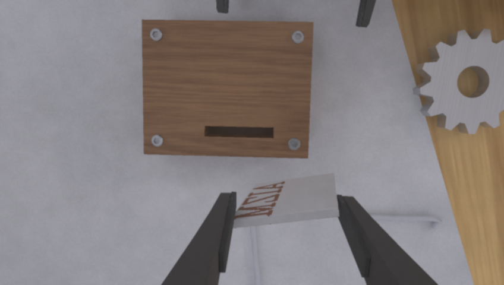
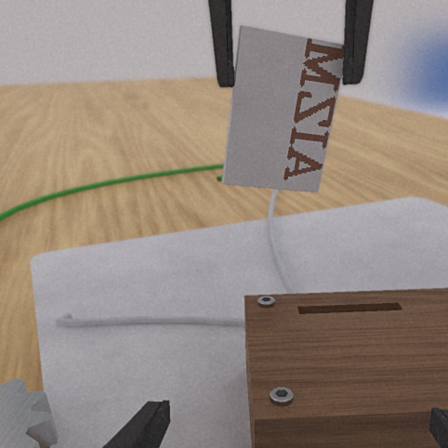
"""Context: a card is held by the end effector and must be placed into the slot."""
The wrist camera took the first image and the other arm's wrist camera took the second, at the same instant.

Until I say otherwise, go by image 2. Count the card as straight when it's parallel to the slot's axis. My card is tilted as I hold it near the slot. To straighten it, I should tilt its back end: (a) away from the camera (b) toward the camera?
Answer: b
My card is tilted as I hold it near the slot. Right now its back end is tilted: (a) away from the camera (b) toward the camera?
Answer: a
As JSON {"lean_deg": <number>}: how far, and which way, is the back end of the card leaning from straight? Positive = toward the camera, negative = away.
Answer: {"lean_deg": -3.5}
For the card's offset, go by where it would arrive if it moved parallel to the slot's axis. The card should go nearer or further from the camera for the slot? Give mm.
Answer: Nearer, 9 mm.
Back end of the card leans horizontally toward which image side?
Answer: Right
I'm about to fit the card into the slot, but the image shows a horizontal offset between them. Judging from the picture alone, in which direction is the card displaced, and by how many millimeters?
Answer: Left, 21 mm.
